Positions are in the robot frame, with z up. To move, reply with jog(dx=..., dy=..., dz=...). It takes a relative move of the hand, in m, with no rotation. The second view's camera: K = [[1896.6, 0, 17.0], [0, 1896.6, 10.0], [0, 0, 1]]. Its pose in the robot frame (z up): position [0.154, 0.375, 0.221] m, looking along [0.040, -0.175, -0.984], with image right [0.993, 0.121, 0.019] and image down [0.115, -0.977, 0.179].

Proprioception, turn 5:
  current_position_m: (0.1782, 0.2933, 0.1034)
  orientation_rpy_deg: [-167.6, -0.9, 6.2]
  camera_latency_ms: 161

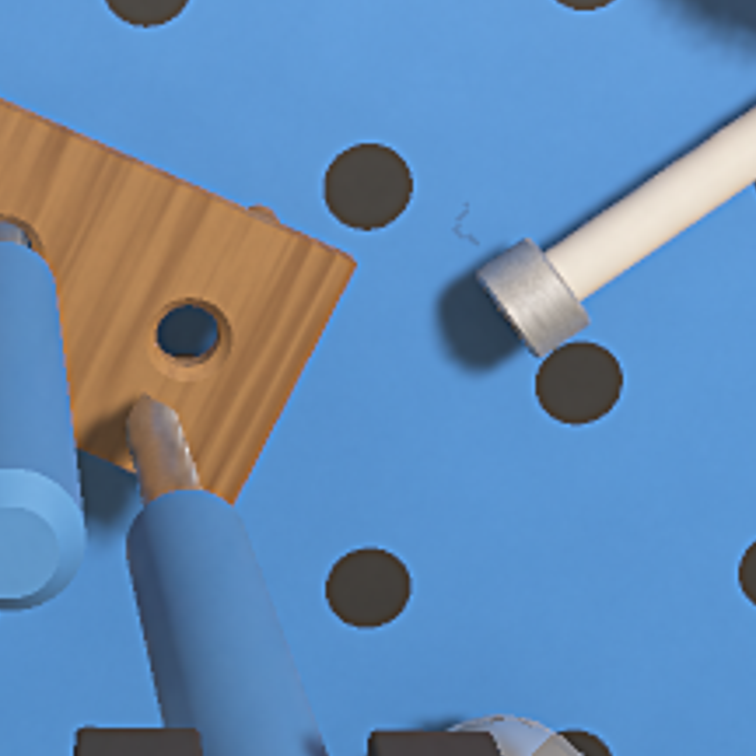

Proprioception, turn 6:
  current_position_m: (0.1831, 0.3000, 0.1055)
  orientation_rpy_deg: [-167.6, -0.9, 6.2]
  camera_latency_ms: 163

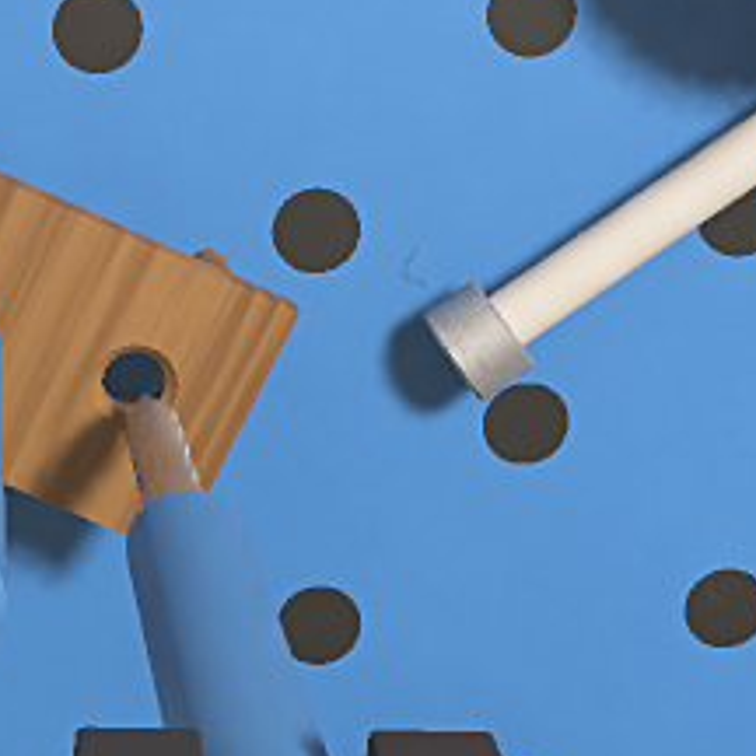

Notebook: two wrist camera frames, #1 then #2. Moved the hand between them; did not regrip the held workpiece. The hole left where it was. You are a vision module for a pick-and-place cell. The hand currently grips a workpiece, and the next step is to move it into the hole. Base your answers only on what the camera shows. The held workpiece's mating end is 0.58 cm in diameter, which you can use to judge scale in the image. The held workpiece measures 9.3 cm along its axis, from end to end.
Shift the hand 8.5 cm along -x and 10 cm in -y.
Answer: jog(dx=-0.0850, dy=-0.1000, dz=0.0000)
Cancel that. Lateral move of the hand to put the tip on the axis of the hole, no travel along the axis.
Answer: jog(dx=-0.0008, dy=0.0003, dz=0.0000)
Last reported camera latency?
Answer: 163 ms
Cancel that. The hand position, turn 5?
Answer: (0.1782, 0.2933, 0.1034)
